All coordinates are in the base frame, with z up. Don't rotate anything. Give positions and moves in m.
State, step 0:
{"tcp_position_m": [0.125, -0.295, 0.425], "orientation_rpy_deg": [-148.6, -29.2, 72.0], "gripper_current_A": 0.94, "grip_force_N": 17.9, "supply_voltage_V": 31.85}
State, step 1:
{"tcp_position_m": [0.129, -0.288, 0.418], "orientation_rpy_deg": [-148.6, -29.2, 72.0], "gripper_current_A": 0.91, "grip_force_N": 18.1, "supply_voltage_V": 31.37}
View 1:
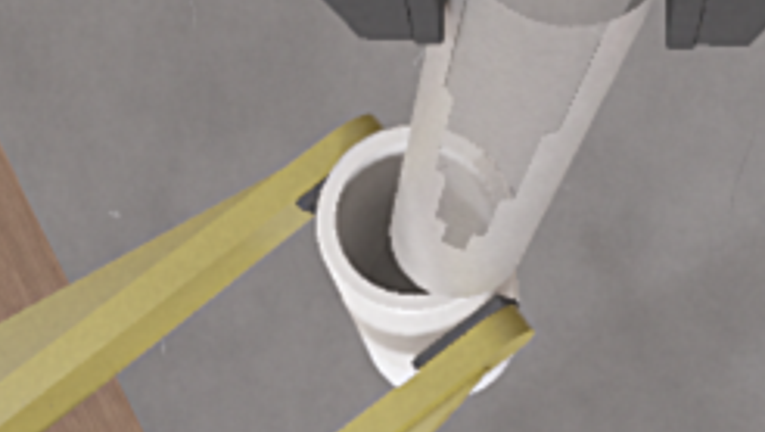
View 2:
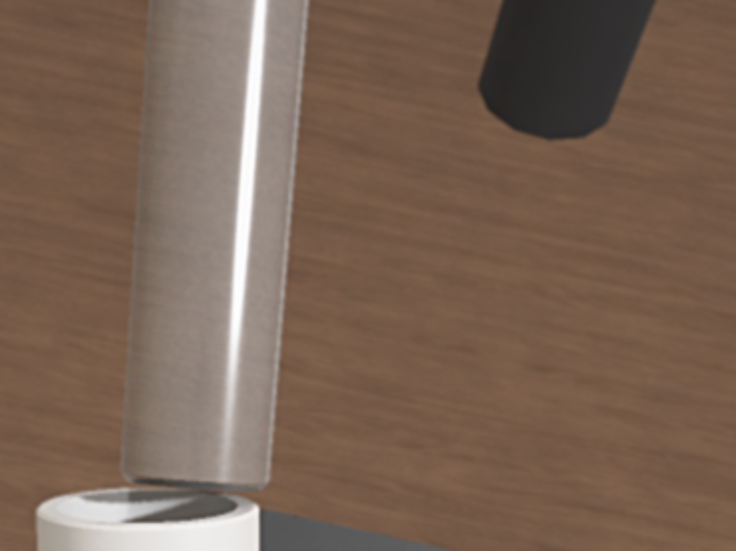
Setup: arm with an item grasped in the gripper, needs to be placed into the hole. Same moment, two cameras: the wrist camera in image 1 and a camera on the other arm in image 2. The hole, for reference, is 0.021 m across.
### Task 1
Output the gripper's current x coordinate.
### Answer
0.129

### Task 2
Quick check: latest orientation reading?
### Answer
[-148.6, -29.2, 72.0]

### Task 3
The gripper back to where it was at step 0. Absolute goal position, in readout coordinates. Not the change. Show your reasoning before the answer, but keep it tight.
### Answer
Now at [0.129, -0.288, 0.418]
Move by [-0.004, -0.007, 0.007]
x: 0.129 - 0.004 = 0.125
y: -0.288 - 0.007 = -0.295
z: 0.418 + 0.007 = 0.425
Answer: [0.125, -0.295, 0.425]
